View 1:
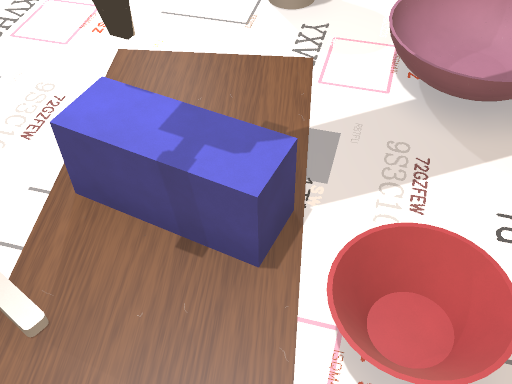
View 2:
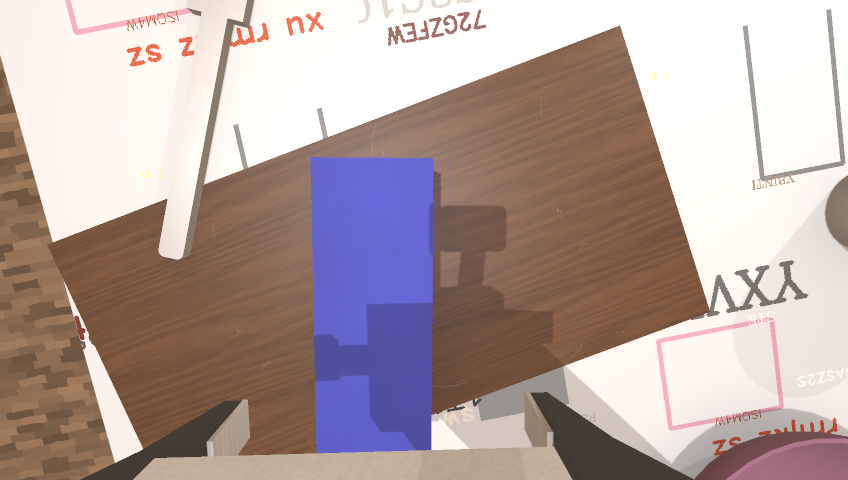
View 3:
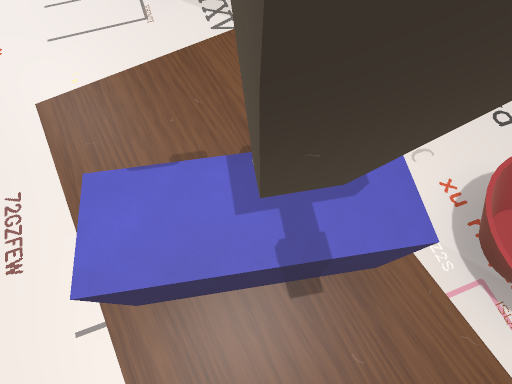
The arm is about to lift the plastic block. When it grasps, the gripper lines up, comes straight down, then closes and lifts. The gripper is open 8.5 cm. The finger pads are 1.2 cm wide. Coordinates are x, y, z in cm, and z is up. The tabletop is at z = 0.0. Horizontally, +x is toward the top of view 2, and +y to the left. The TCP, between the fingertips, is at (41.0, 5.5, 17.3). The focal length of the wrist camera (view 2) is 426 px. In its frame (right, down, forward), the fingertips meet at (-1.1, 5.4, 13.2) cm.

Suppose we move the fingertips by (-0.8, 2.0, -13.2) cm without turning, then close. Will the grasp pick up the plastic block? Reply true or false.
true

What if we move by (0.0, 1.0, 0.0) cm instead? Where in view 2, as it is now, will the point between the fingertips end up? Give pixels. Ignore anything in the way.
(356, 414)
